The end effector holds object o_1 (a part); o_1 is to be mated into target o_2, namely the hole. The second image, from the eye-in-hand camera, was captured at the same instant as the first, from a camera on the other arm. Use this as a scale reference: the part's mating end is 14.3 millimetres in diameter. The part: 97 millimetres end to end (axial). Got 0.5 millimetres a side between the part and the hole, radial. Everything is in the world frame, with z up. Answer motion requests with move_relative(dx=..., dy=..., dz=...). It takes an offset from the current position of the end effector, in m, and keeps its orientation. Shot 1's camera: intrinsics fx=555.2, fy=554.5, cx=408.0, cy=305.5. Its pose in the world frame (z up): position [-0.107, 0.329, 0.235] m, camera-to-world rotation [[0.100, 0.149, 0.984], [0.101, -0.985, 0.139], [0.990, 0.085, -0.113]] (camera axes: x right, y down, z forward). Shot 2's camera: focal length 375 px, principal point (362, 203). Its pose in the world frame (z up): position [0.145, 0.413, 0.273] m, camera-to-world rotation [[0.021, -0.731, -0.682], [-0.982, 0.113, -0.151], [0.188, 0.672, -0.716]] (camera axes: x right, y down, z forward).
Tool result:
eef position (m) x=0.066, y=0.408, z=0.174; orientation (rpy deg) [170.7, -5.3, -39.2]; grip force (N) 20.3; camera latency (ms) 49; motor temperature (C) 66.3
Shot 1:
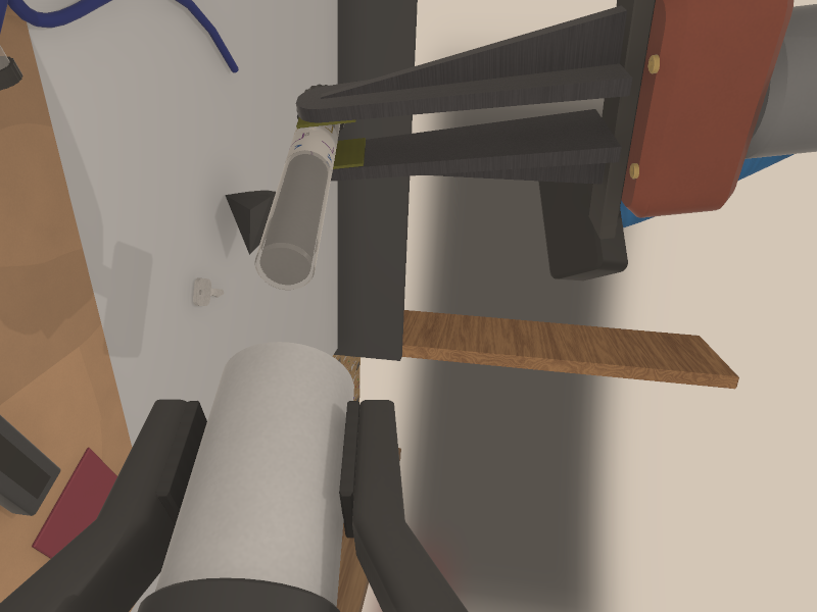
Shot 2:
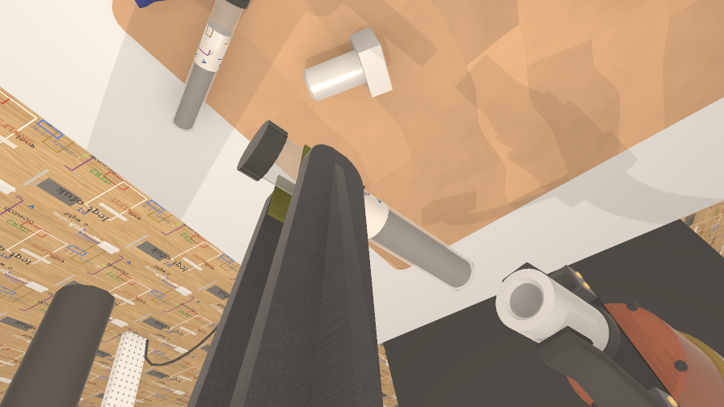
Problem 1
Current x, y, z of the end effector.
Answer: x=0.066, y=0.408, z=0.174

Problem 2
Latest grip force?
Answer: 20.3 N
